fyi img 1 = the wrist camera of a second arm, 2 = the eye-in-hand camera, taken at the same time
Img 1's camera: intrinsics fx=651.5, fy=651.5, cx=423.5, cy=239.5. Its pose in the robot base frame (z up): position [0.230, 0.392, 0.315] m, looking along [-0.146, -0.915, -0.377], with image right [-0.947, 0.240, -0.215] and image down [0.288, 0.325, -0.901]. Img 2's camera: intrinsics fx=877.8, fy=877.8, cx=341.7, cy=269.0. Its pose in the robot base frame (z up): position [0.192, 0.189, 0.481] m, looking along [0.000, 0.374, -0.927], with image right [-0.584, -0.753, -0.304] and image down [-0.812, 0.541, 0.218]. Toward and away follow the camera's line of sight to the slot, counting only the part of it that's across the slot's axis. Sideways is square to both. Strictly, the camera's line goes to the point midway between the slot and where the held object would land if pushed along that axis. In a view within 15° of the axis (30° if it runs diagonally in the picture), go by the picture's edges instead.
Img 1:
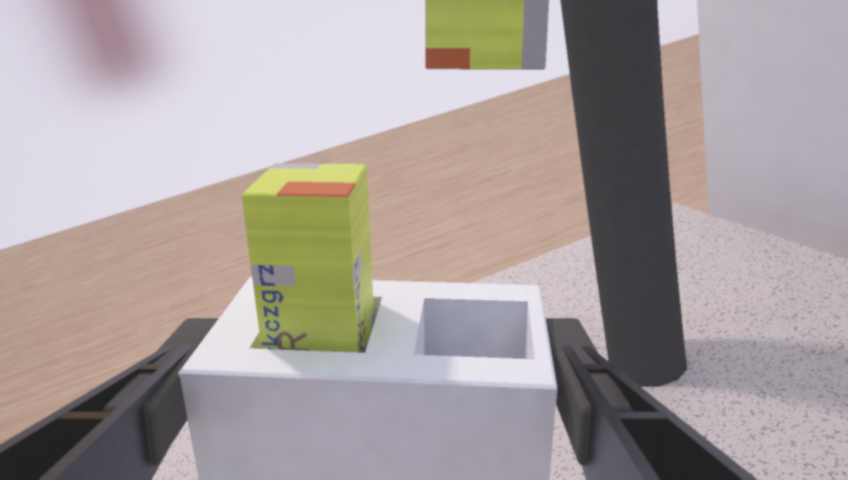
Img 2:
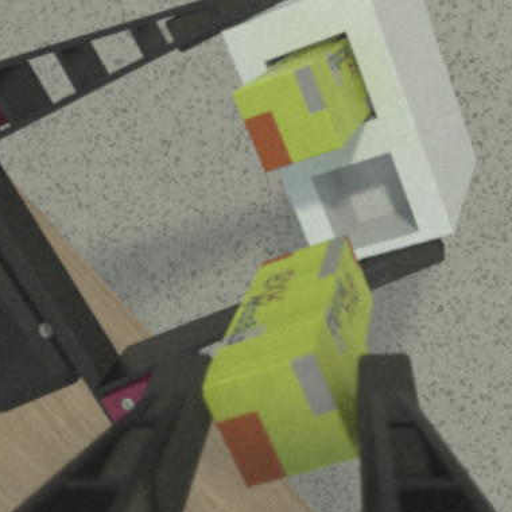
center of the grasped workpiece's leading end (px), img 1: (484, 69)
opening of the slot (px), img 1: (474, 326)
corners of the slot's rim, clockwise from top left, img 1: (423, 297), (527, 301), (535, 359), (413, 354)
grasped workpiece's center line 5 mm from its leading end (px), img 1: (485, 41)
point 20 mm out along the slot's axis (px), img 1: (476, 243)
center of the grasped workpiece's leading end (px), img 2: (321, 287)
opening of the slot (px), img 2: (365, 204)
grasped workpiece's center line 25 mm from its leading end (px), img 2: (306, 334)
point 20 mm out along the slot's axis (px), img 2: (349, 229)
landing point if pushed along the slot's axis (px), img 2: (368, 206)
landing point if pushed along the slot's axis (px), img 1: (478, 324)
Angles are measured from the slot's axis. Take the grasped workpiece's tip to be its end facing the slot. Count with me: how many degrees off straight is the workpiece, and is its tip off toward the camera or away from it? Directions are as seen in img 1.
8 degrees, toward the camera.
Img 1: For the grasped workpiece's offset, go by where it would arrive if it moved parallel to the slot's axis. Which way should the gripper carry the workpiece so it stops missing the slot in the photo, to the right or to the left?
It should carry it to the left.
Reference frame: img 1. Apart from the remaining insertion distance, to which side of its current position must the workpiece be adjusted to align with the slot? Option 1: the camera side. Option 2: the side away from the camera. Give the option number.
1
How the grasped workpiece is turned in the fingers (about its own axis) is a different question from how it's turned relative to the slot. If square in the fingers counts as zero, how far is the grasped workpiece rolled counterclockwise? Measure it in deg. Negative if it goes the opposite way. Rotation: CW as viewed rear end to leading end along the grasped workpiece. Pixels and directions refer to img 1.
21
